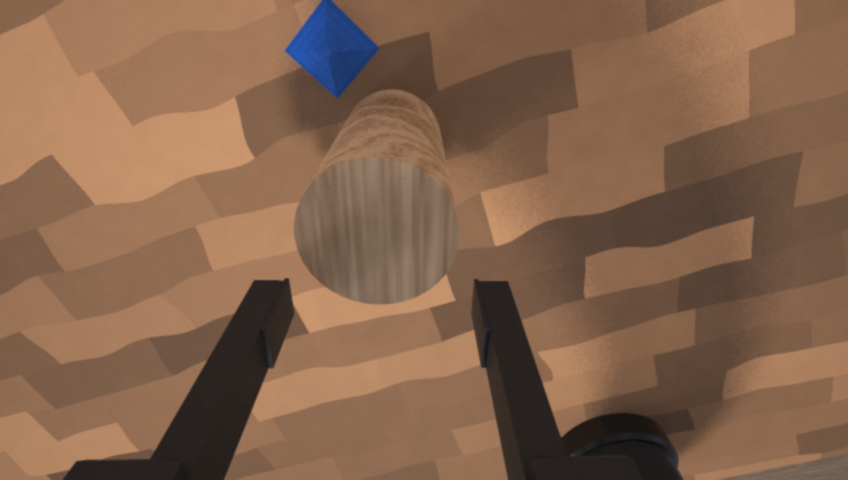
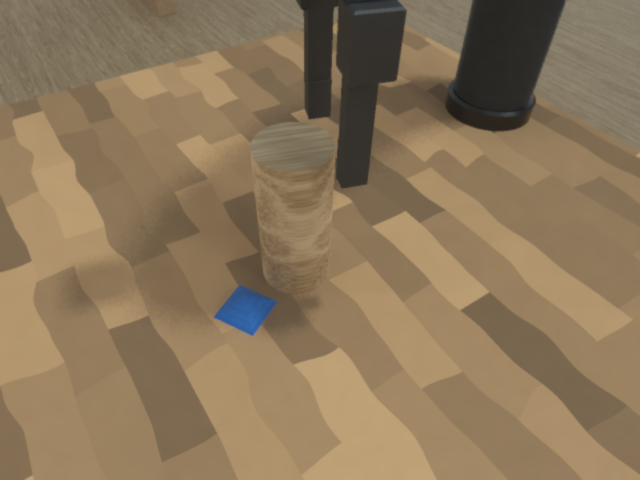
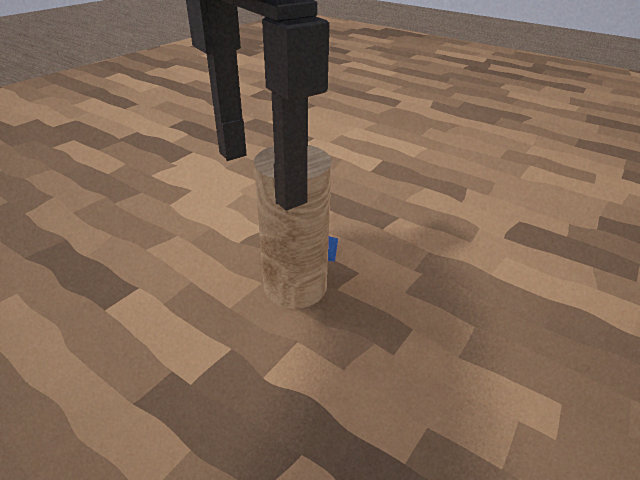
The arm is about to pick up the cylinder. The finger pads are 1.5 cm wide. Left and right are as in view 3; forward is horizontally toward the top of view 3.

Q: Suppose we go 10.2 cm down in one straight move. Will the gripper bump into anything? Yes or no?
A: Yes
